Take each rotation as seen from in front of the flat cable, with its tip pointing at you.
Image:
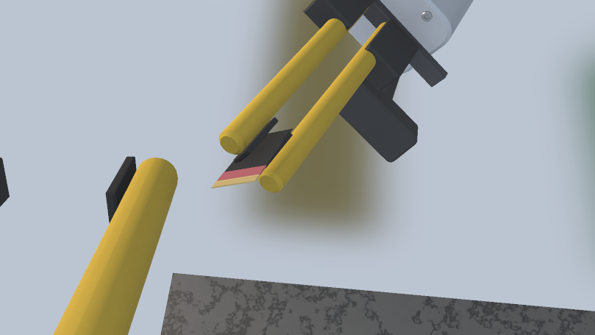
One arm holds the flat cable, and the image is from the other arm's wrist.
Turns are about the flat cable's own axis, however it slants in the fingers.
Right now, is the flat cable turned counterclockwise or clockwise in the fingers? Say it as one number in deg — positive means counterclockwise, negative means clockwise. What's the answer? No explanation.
-27

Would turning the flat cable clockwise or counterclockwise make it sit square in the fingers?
counterclockwise
